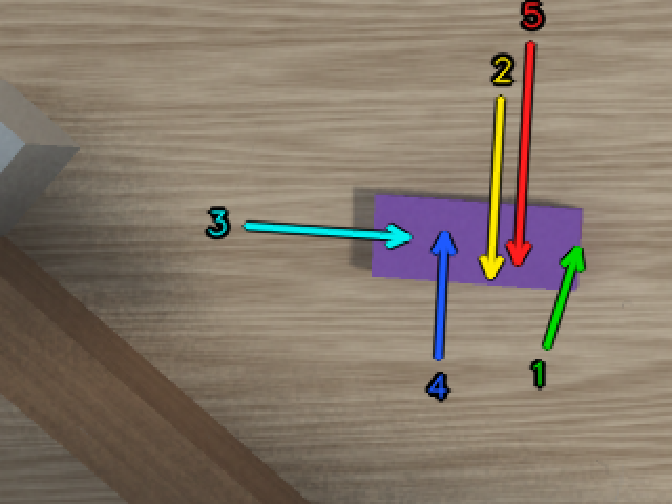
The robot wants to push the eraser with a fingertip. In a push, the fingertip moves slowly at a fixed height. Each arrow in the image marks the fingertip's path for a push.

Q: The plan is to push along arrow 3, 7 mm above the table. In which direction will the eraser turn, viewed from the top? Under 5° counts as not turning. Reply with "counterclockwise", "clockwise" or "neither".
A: neither
